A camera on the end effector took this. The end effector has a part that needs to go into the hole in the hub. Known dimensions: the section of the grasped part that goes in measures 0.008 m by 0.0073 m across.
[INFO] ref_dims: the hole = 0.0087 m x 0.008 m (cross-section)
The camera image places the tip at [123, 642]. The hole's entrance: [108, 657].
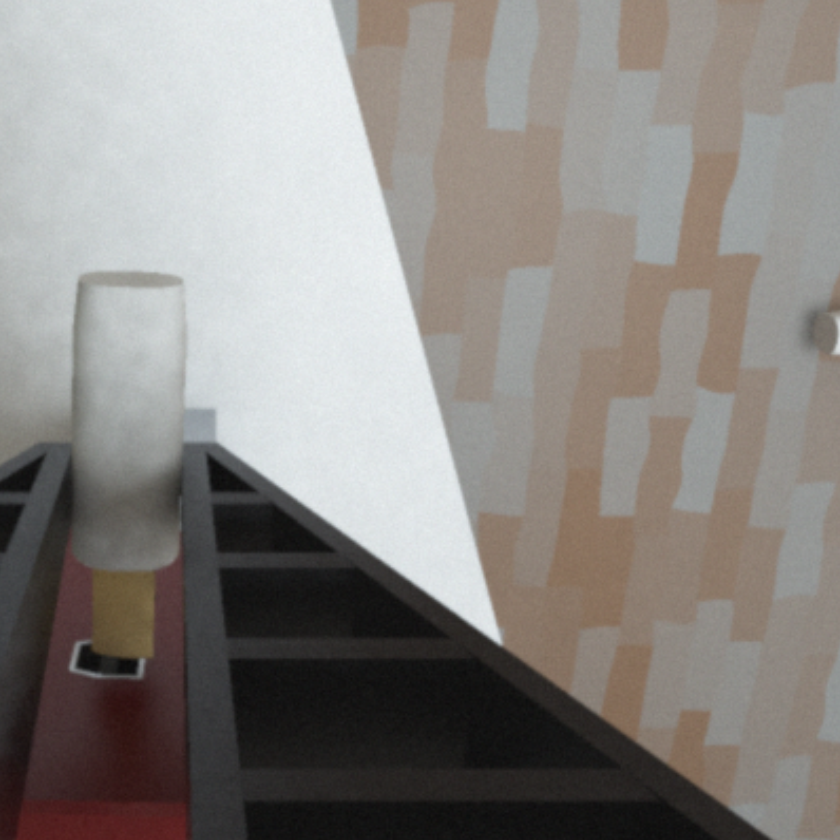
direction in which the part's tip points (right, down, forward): [-0.03, 0.94, 0.33]
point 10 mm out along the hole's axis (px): [107, 585]
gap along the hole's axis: 3.7 mm
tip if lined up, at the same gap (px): [108, 631]
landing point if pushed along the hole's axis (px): [123, 668]
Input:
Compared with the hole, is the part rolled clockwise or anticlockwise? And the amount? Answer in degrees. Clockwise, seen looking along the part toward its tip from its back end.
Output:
anticlockwise, 2 deg
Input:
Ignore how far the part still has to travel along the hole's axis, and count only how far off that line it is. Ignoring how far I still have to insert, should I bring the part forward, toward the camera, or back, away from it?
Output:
I should bring it back.
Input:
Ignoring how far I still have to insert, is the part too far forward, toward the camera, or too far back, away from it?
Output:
It's too far forward.
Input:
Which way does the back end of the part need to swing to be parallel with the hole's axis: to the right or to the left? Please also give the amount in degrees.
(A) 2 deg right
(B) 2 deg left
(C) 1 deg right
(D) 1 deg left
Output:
B
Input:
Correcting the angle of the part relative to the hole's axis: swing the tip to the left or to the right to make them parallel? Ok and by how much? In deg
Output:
right, 2 deg
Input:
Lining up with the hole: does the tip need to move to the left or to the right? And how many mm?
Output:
left, 1.9 mm
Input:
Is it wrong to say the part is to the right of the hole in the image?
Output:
No
